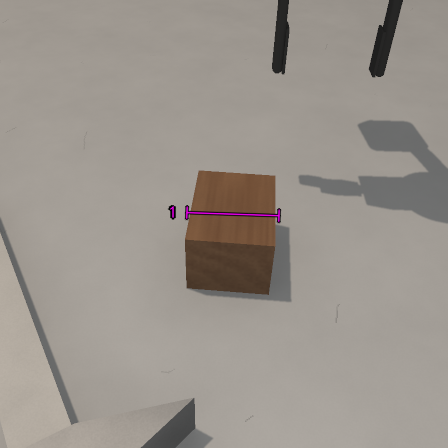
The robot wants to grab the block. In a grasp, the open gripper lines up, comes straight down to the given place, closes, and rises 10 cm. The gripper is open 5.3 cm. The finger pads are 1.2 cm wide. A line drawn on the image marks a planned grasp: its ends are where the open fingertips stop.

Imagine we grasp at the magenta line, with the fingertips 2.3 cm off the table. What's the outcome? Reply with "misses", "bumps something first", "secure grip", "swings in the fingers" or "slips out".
secure grip
